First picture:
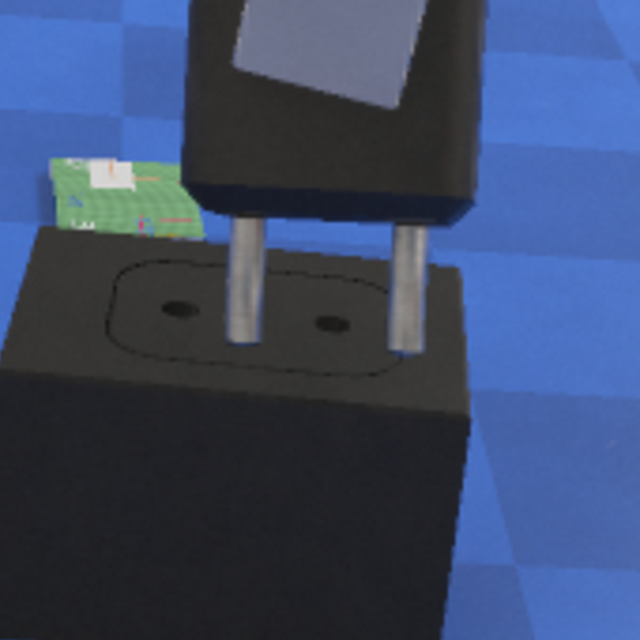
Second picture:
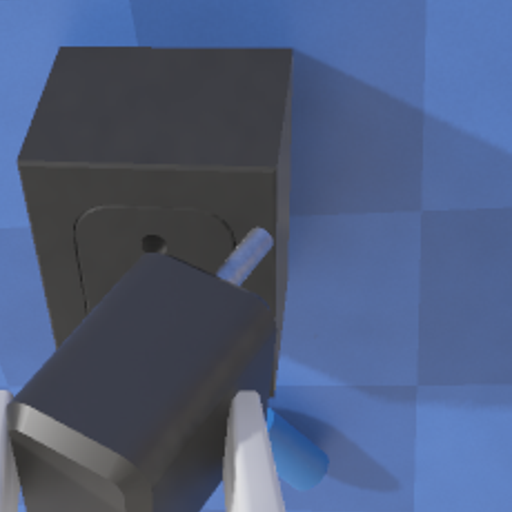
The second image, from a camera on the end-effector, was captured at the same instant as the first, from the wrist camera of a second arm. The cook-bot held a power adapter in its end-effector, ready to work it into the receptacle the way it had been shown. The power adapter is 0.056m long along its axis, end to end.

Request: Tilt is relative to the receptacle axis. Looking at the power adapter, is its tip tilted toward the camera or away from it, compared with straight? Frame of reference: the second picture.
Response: toward
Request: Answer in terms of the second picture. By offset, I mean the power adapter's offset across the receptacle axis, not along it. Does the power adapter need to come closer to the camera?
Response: No.
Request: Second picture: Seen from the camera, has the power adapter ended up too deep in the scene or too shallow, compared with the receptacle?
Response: Too shallow
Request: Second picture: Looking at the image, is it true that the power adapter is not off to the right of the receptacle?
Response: No
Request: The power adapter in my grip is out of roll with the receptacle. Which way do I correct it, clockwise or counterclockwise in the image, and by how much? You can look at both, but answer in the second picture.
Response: Counterclockwise, by 5.3°.
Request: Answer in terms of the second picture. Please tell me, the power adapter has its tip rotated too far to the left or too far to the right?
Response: Too far to the right.
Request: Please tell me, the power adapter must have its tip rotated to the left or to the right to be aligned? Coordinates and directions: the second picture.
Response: To the left.
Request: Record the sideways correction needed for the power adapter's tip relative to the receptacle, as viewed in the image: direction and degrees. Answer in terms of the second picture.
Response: Left, 23.9°
